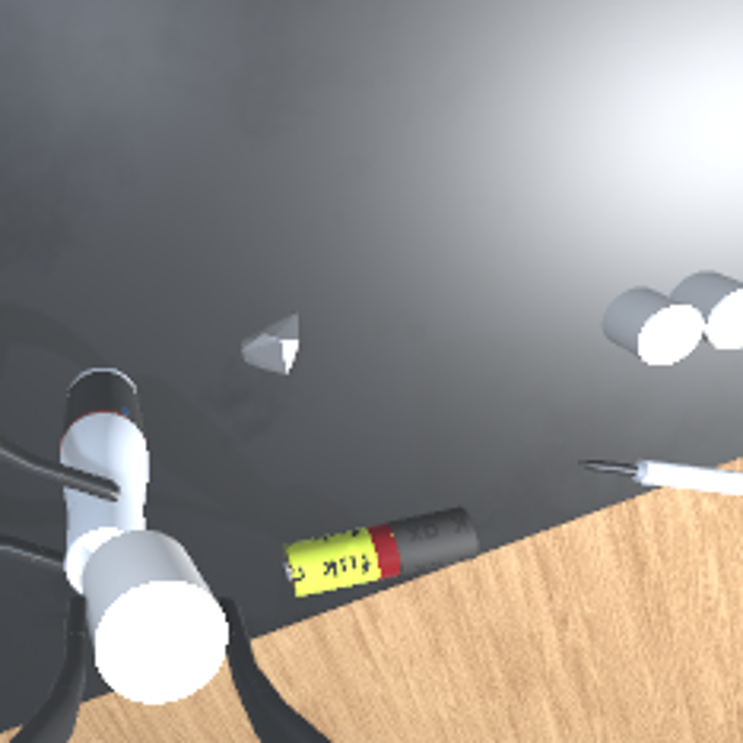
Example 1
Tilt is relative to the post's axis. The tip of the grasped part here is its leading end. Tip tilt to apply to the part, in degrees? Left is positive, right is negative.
-7°
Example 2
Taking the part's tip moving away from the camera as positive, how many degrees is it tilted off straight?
6°
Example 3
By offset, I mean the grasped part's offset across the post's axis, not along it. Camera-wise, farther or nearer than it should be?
Nearer
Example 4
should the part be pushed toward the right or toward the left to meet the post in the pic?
toward the left
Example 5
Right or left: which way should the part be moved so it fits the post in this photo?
left
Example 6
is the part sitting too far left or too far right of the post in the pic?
too far right
